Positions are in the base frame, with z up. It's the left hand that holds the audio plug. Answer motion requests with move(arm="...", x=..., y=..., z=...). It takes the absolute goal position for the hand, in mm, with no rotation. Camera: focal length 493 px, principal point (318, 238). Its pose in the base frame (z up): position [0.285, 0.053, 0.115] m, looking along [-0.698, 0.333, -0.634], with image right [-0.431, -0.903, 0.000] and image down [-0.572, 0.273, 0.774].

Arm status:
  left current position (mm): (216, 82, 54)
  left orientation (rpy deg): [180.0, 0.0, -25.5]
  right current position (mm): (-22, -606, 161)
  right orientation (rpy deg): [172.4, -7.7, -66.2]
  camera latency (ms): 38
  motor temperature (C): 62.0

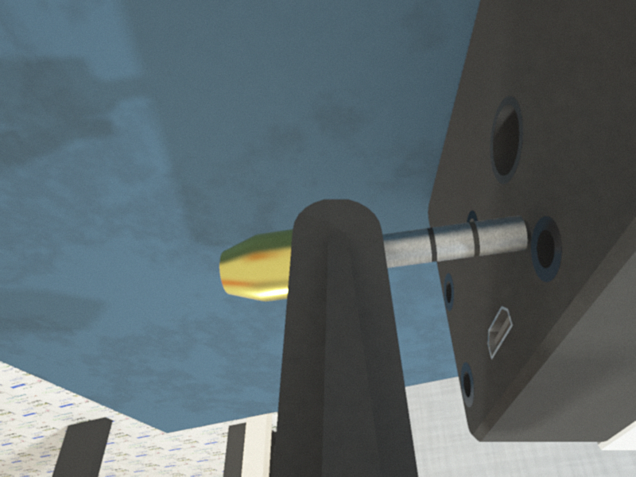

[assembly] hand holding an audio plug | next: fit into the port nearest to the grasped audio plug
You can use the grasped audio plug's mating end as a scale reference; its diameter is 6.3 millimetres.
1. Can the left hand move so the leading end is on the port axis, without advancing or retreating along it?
move(arm="left", x=216, y=82, z=58)
